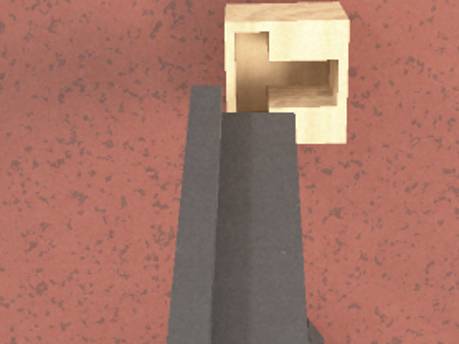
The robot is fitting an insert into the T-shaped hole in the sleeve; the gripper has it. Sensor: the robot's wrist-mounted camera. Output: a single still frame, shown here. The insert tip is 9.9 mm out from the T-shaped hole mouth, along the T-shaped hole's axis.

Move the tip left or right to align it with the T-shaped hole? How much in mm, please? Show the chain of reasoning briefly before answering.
Tip at x=243, y=129, T-shaped hole at x=286, y=84
Gap along the axis ≈ 9.9 mm
Pushed straight in, it lands at x=243, y=114
Its miss has a component of 43.0 px left
Scale that way ≈ 5.66 px/mm
Offset = 43.0 / 5.66 = 7.6 mm
=> Right, 7.6 mm

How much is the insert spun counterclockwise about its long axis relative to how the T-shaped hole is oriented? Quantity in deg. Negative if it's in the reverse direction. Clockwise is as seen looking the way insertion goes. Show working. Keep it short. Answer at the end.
Across its tip, its midline runs from x=196, y=129 to x=290, y=129
Matched to the T-shaped hole, that would run from x=196, y=130 to x=290, y=128
So it's rolled about 1° clockwise
=> -1

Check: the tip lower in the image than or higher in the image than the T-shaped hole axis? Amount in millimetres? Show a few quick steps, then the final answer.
Tip at x=243, y=129, T-shaped hole at x=286, y=84
Gap along the axis ≈ 9.9 mm
Pushed straight in, it lands at x=243, y=114
Its miss has a component of 30.2 px toward the bottom of the picture
Scale that way ≈ 5.69 px/mm
Offset = 30.2 / 5.69 = 5.3 mm
=> Lower, 5.3 mm

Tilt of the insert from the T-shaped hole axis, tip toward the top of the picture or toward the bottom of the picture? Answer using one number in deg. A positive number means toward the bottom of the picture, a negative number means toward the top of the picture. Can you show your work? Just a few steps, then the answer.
Tip at x=243, y=129
50 mm back along its center line: x=240, y=328
If it were straight, that would be at x=244, y=238
The difference has a component of 96.6 px toward the bottom of the picture
At about 7.17 px/mm, that's 96.6 / 7.17 = 13.5 mm
Its back end leans asin(13.5 / 50) = 16° that way, so its tip points toward the top of the picture
=> -16
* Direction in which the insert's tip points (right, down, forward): [0.01, -0.69, 0.72]
